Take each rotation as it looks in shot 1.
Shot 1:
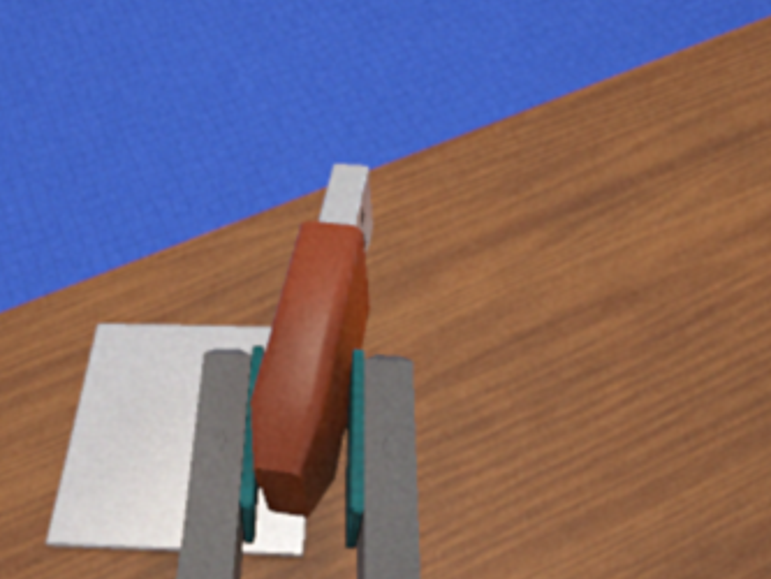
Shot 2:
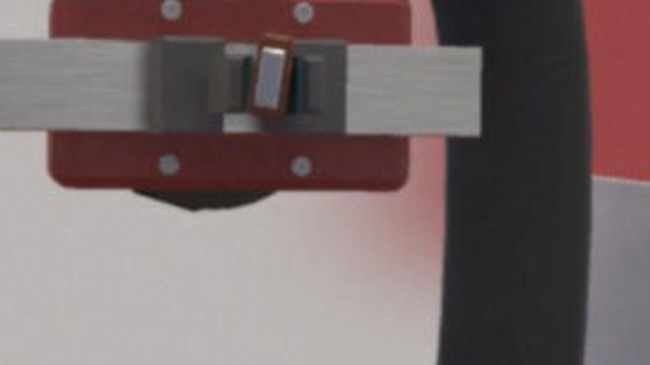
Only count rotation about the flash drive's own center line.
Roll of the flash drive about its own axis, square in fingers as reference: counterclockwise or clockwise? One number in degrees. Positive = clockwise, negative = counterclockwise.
-7
